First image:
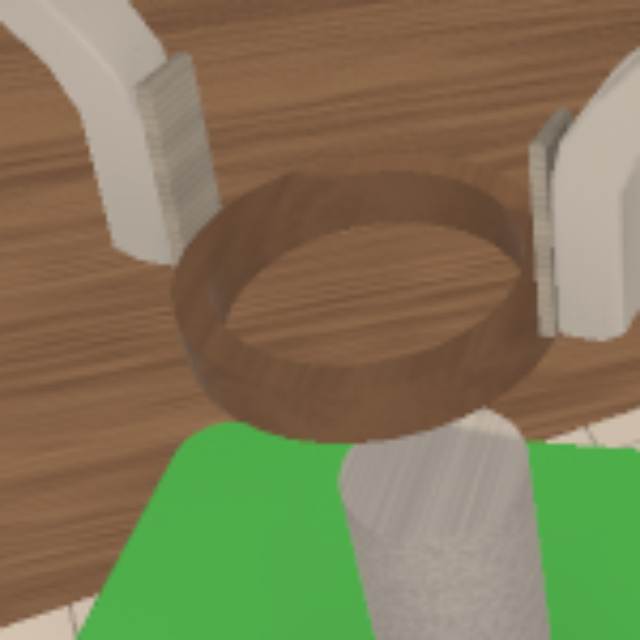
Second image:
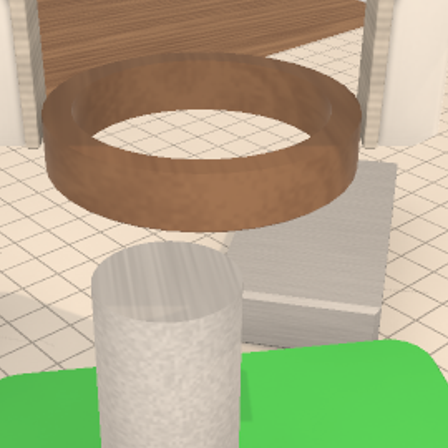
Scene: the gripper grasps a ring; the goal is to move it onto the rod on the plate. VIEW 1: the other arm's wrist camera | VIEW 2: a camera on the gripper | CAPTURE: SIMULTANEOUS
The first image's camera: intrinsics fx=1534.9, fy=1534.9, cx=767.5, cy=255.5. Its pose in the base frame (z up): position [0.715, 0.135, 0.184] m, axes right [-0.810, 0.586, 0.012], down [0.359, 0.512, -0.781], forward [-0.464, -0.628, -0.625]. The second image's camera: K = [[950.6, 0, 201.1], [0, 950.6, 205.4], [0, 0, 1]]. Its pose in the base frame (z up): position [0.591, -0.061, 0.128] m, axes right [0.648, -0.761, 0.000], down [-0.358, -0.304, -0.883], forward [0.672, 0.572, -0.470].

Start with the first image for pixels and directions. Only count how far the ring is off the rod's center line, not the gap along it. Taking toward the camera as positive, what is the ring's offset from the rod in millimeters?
-4.6 mm
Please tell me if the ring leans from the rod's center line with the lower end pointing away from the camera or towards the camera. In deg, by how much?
0°
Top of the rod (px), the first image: (434, 467)
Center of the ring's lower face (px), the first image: (379, 313)
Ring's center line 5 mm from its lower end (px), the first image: (372, 277)
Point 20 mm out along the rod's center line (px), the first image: (411, 336)
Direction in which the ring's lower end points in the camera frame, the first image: [-0.01, 0.78, 0.62]
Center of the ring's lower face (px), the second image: (201, 157)
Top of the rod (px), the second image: (167, 279)
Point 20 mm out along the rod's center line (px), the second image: (164, 148)
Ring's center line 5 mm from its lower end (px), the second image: (201, 121)
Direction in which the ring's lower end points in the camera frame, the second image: [0.00, 0.88, 0.47]
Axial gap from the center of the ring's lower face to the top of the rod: 1.99 cm
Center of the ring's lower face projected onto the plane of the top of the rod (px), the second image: (201, 288)
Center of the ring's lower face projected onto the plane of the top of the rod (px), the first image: (404, 444)
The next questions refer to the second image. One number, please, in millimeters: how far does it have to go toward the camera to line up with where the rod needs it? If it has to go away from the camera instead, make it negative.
-2.6 mm
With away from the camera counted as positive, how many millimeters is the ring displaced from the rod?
-2.6 mm
